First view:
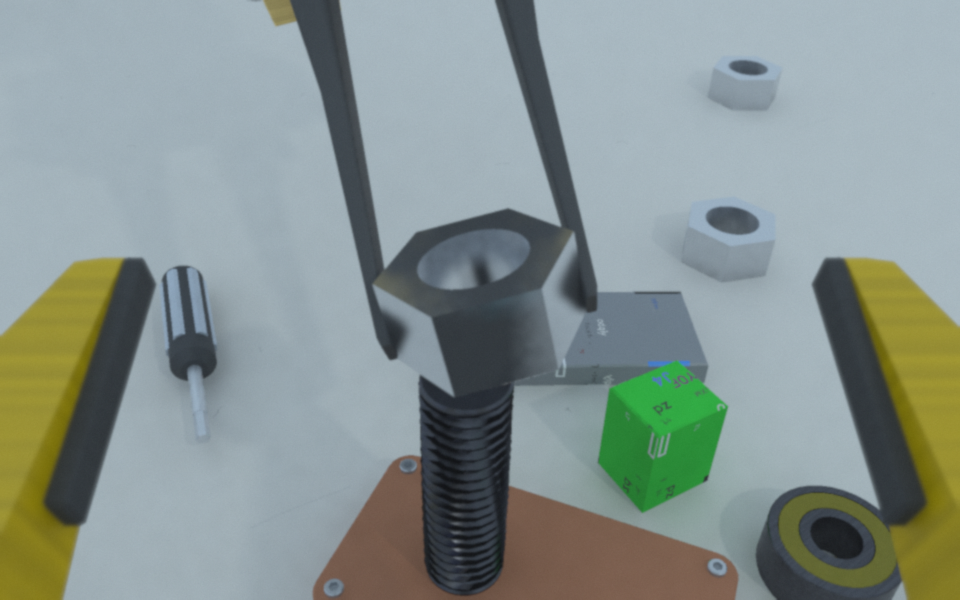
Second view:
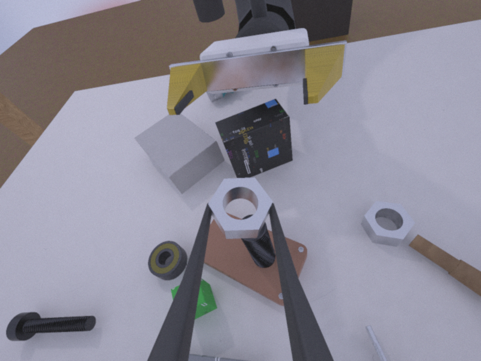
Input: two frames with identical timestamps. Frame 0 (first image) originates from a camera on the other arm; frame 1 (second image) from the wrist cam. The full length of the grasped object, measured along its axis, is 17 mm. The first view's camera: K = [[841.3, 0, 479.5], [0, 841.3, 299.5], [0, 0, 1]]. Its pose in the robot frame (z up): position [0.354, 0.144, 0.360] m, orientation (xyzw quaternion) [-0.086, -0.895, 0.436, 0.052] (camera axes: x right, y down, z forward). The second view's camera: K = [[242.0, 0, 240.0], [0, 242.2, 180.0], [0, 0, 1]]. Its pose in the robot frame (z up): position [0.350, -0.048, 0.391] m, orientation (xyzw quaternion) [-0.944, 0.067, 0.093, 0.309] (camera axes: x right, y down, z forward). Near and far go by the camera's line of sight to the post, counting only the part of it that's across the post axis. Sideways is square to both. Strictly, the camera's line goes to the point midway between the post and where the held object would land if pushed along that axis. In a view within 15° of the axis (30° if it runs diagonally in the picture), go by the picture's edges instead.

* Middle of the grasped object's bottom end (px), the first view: (492, 334)
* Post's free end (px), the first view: (466, 377)
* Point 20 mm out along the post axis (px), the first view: (467, 299)
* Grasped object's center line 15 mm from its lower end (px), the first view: (475, 267)
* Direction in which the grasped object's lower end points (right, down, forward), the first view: [0.21, 0.83, 0.52]
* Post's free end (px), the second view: (251, 226)
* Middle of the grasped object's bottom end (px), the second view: (240, 213)
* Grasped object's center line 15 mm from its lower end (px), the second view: (240, 204)
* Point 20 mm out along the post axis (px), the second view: (245, 213)
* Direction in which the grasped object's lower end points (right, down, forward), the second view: [0.00, 0.48, 0.88]
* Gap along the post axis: 14 mm
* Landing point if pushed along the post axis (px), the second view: (244, 222)
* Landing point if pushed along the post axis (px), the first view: (490, 388)
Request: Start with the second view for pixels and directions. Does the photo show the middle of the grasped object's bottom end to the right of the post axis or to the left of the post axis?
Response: Left
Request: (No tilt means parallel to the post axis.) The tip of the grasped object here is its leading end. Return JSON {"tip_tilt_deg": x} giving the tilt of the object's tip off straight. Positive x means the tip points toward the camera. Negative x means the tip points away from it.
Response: {"tip_tilt_deg": -12}
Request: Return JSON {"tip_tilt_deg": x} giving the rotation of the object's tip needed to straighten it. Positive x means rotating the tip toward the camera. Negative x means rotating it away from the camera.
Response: {"tip_tilt_deg": 12}
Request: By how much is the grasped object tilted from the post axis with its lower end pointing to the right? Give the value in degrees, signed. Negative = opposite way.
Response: -9
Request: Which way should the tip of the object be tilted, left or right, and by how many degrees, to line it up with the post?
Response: Right, 9 degrees
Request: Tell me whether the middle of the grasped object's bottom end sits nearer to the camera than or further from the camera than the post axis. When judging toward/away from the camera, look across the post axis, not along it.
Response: Further
